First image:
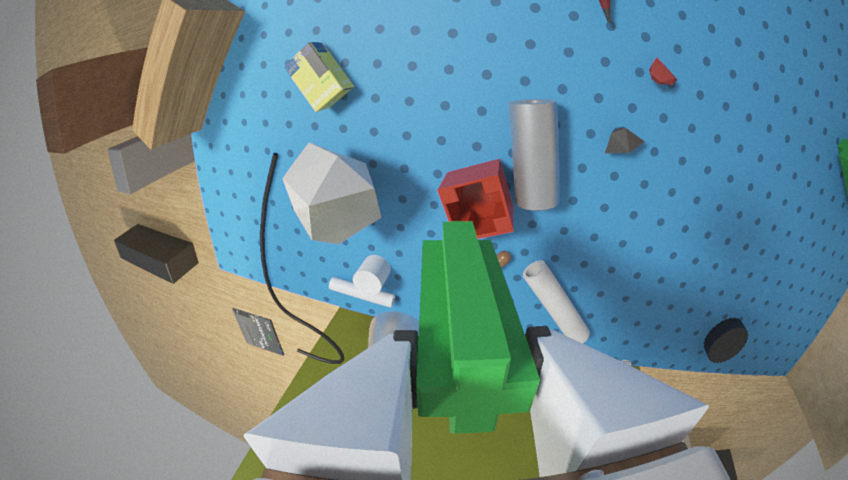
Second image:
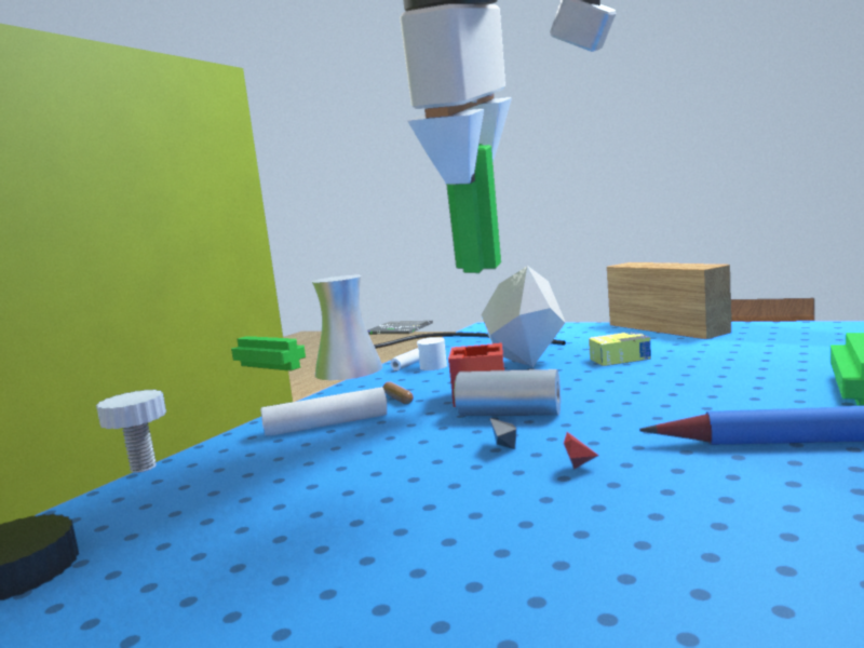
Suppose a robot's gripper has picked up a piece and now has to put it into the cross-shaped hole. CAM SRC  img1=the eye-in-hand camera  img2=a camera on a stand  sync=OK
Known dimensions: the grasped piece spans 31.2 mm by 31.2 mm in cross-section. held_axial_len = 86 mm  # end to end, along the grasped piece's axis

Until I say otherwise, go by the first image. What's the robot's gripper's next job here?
Swing the piece's tail end 12 degrees left and 7 degrees farther from the camera, pivoting on its tip. Twist it 19 degrees counterclockwise, as seen from its tail end. Shift the piece 4 mm right and 7 mm farther from the camera. Then push it straight in.
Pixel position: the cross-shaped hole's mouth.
x=475, y=210
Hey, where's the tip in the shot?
x=456, y=251
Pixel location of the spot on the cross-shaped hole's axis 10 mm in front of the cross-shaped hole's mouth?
x=474, y=217
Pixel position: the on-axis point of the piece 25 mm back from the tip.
x=460, y=279
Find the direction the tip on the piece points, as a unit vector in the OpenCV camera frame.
[0.01, -0.43, 0.90]
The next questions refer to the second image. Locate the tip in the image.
x=478, y=266
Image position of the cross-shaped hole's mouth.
x=475, y=350
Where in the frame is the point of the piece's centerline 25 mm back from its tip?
x=475, y=234
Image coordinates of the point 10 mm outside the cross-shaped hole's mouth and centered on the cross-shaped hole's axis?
x=474, y=337
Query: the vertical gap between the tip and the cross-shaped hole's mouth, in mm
63
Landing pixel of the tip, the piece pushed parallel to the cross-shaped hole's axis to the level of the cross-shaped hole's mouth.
x=486, y=349
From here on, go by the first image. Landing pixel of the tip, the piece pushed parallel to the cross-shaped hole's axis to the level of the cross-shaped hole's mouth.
x=471, y=199
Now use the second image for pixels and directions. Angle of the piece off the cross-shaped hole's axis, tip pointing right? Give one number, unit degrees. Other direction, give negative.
0
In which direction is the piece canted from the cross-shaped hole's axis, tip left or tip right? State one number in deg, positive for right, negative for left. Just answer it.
0
